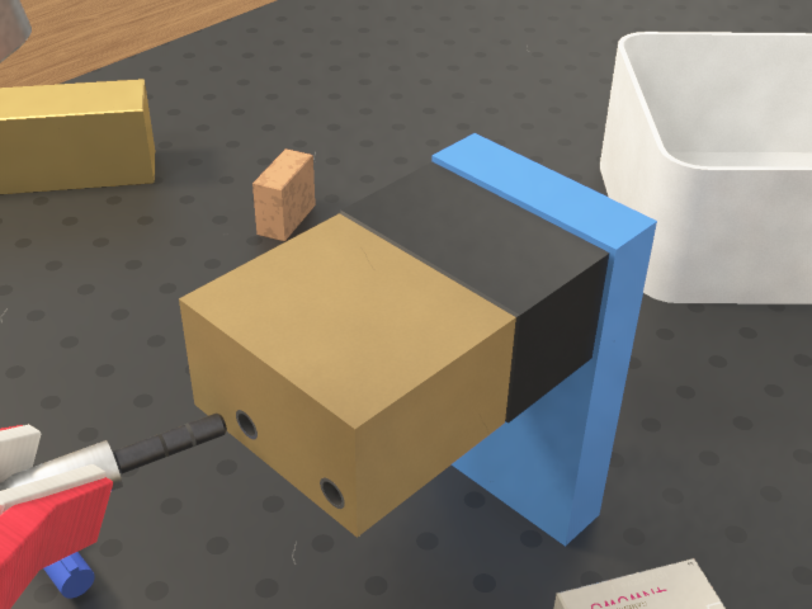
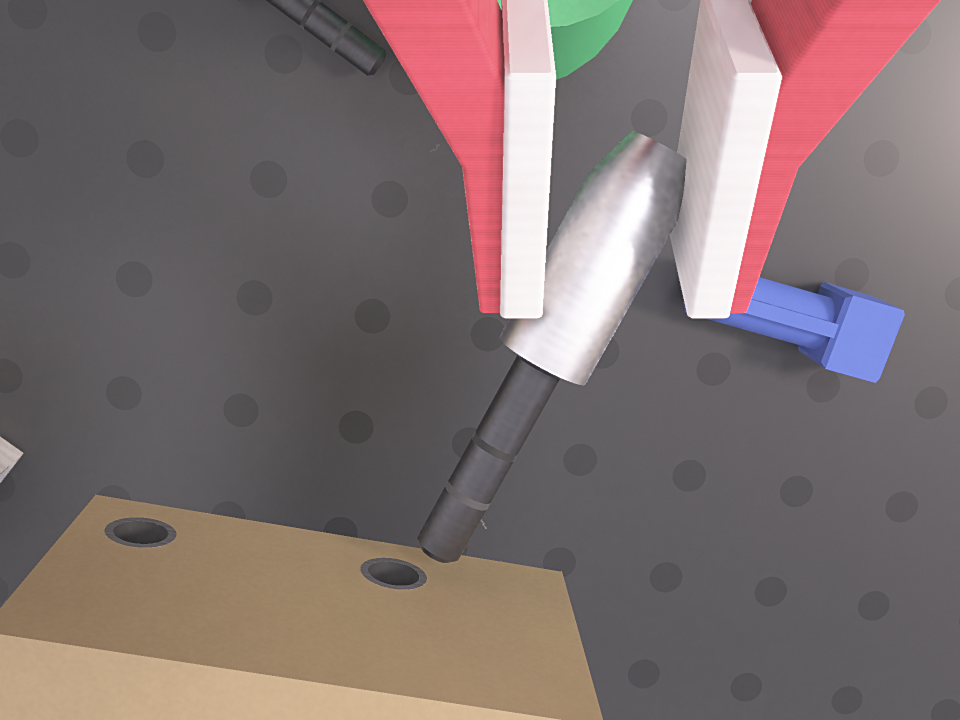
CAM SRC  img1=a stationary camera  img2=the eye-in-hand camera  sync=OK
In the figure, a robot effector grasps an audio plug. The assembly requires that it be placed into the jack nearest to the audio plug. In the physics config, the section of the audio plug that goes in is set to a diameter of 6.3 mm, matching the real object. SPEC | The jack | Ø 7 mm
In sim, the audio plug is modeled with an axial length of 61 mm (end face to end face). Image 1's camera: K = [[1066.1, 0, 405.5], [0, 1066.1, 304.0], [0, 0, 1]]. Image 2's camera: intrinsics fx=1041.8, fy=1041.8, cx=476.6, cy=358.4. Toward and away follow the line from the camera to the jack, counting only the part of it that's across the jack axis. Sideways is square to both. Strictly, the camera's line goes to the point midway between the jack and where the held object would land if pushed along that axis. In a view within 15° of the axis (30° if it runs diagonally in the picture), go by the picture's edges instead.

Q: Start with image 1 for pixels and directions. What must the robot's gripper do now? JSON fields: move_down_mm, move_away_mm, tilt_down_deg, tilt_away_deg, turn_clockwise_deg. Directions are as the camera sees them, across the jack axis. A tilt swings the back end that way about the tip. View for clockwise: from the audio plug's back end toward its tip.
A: {"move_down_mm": 3.7, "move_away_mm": -3.3, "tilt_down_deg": 12, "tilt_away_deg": -12, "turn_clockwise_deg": 0}
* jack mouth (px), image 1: (246, 424)
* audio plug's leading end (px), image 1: (223, 422)
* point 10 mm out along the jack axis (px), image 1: (216, 443)
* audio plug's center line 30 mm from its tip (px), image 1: (114, 463)
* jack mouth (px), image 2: (393, 573)
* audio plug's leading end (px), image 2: (435, 553)
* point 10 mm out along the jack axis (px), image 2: (407, 505)
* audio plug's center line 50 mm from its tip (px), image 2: (618, 223)
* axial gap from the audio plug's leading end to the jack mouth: 0.38 cm
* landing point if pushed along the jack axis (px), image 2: (429, 579)
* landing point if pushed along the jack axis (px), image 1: (235, 415)

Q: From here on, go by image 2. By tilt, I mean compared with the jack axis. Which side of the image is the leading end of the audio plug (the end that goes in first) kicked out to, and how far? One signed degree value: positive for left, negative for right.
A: 17°

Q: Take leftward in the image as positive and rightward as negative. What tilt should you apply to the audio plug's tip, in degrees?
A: -17°
